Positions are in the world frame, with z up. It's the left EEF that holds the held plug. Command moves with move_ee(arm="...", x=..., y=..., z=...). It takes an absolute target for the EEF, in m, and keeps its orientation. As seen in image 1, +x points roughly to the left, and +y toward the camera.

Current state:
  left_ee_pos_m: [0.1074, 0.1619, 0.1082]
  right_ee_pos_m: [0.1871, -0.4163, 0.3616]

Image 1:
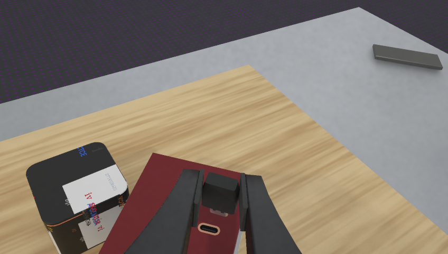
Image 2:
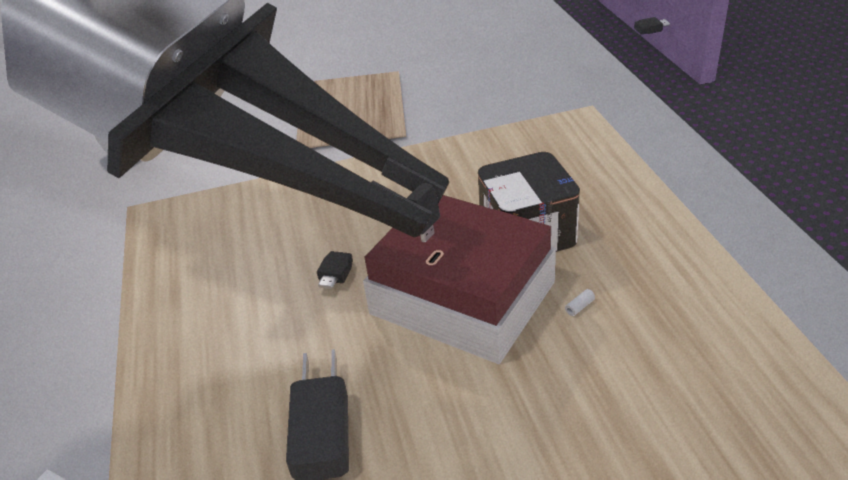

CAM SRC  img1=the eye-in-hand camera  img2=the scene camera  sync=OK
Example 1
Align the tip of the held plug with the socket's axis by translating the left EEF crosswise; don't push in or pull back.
move_ee(arm="left", x=0.1113, y=0.1617, z=0.1082)
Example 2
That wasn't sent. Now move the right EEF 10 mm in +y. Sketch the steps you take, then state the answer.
Now at [0.1871, -0.4163, 0.3616]
Move by [0.0000, 0.0100, 0.0000]
x: 0.1871 + 0.0000 = 0.1871
y: -0.4163 + 0.0100 = -0.4063
z: 0.3616 + 0.0000 = 0.3616
=> move_ee(arm="right", x=0.1871, y=-0.4063, z=0.3616)
